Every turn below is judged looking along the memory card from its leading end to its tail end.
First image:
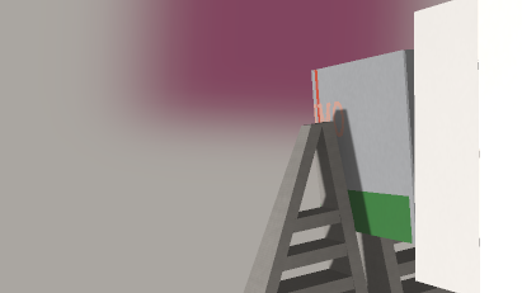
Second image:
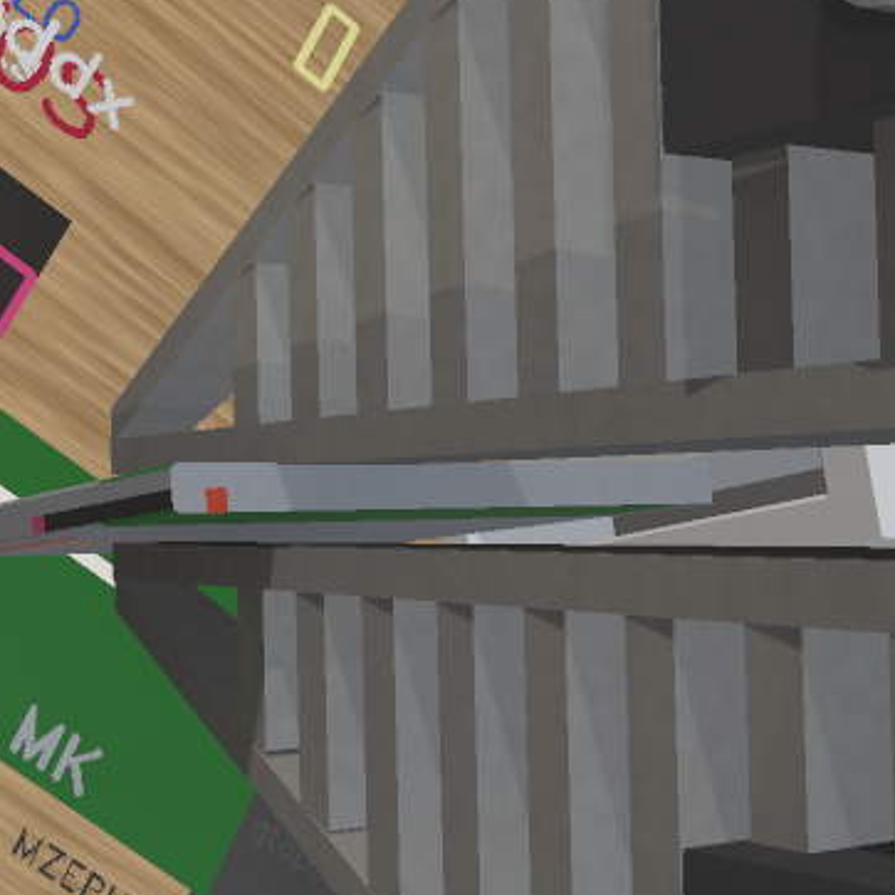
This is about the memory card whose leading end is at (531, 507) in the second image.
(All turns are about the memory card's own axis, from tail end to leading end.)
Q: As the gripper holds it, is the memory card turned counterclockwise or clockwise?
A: clockwise
